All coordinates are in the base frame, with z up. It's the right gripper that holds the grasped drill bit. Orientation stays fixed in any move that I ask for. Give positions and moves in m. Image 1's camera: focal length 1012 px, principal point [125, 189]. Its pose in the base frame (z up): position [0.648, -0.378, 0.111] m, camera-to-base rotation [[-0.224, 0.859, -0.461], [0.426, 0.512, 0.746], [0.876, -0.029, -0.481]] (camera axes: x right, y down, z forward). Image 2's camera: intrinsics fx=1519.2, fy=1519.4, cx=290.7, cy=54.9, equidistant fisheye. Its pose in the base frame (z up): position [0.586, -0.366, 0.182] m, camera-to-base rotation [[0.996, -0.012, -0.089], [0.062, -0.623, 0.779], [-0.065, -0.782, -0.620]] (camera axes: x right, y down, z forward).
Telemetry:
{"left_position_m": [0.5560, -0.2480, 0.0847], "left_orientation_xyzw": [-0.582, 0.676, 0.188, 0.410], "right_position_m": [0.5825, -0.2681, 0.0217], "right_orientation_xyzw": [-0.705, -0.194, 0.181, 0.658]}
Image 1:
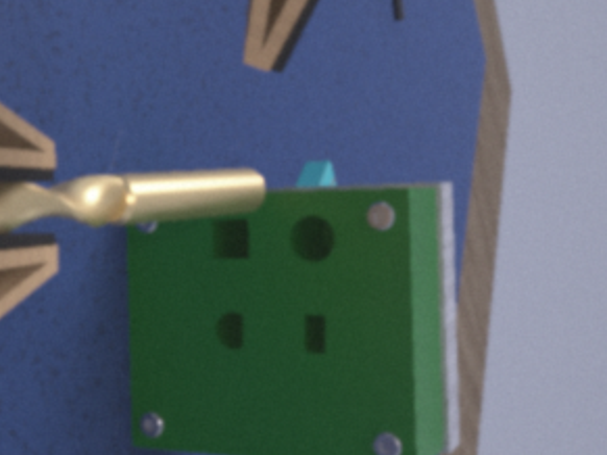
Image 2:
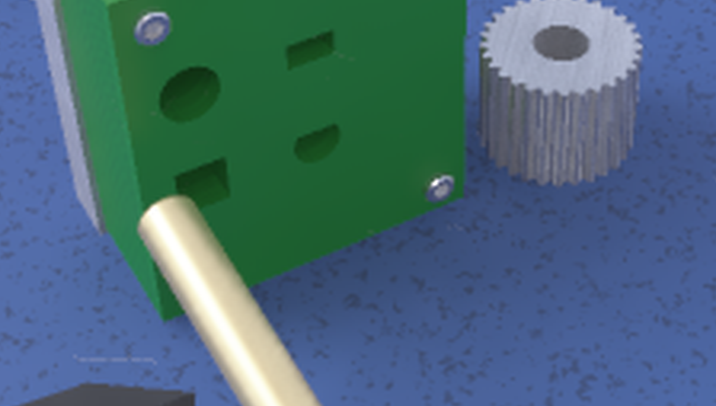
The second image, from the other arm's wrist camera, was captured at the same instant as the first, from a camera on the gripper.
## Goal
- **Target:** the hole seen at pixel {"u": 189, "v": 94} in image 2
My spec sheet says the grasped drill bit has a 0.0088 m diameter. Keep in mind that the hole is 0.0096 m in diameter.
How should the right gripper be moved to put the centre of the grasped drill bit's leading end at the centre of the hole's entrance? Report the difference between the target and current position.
[0.0030, 0.0149, 0.0091]

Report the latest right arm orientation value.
[-0.705, -0.194, 0.181, 0.658]
